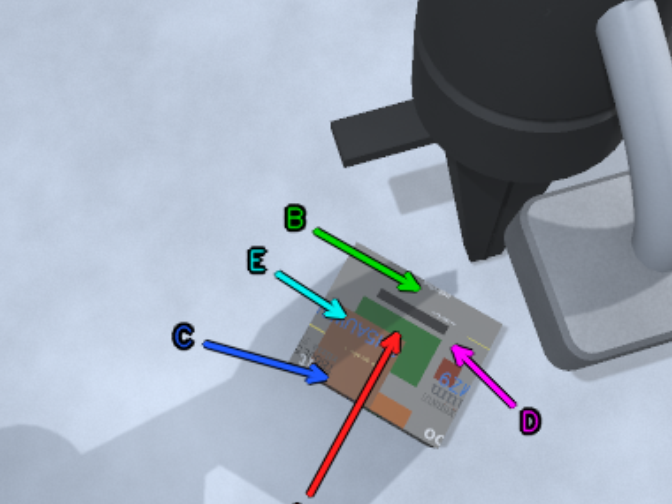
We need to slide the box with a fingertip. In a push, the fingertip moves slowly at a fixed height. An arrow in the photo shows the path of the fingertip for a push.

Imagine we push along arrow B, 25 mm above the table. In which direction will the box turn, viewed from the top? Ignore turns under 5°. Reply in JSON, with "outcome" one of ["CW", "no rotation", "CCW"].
{"outcome": "CW"}
